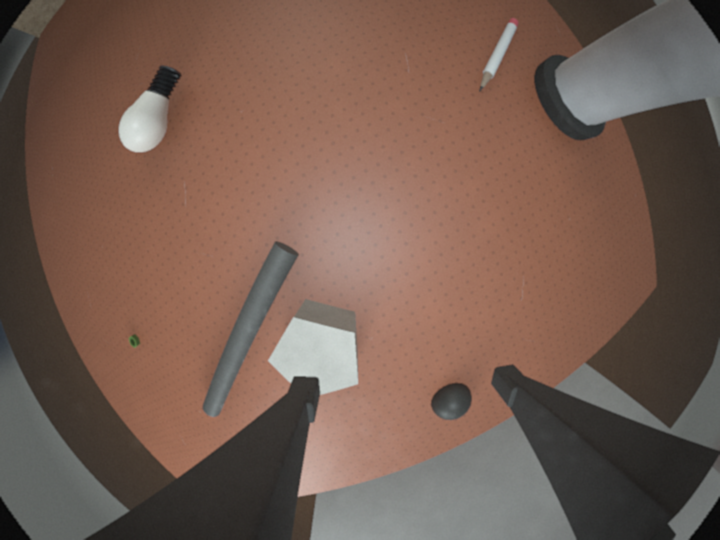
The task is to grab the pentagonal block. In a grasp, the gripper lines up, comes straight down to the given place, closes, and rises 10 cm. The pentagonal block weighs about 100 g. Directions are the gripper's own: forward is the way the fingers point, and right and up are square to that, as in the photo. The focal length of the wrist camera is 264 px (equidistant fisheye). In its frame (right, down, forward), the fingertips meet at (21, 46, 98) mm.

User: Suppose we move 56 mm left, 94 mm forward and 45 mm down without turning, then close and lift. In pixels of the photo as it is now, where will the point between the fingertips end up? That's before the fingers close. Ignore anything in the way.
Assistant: (315, 362)

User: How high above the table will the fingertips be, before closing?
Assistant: 14 mm

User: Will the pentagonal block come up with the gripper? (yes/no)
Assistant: yes

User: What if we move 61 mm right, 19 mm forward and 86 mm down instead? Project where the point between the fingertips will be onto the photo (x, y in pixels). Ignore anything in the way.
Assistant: (481, 457)

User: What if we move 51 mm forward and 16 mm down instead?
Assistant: (394, 357)
